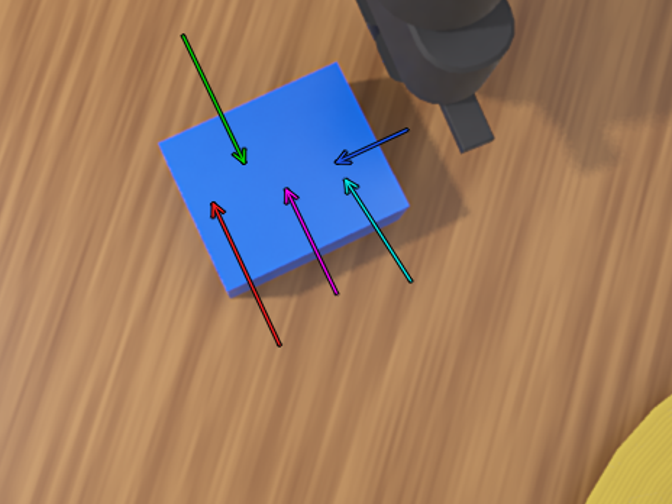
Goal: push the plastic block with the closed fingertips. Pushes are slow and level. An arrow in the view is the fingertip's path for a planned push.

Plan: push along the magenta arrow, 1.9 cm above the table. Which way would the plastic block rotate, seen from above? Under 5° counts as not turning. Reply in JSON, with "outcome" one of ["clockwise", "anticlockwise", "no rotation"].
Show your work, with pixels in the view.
The push goes from (336, 293) to (286, 189).
In the view, it goes mostly up.
The center of mass is at (282, 182).
The push's line passes through the center of mass.
Pushing up, through the center of mass, slides it with almost no turn.
Answer: {"outcome": "no rotation"}
